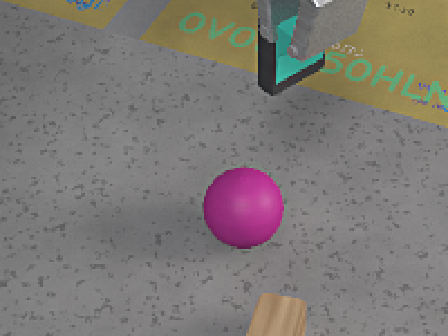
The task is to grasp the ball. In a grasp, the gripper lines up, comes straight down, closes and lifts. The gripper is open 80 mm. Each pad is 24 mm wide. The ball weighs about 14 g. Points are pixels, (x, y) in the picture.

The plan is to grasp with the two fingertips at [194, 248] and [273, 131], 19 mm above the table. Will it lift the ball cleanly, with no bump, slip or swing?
Yes
